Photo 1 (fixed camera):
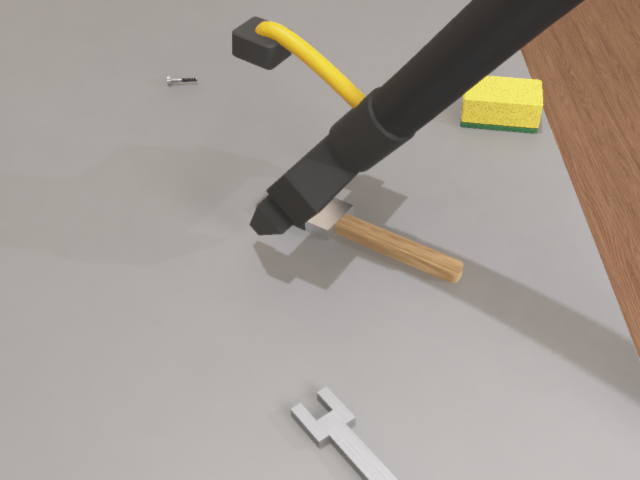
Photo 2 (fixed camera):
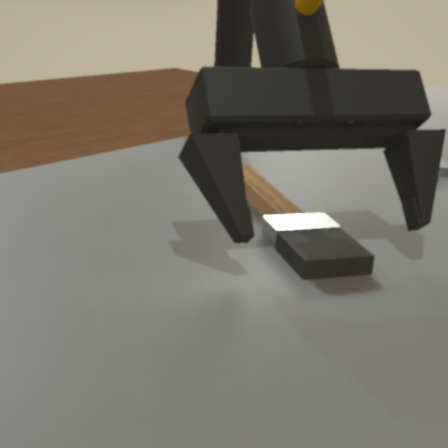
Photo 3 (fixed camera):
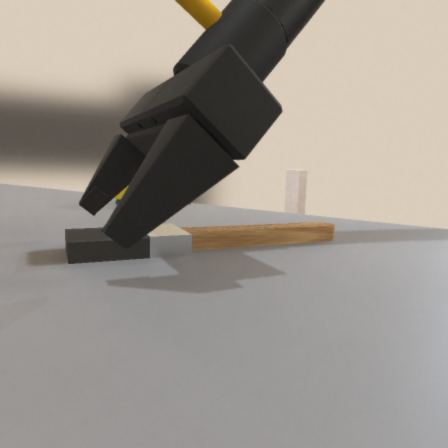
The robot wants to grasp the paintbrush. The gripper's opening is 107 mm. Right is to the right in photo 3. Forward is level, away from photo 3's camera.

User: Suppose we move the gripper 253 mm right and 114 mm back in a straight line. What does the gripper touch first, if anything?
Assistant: Nothing
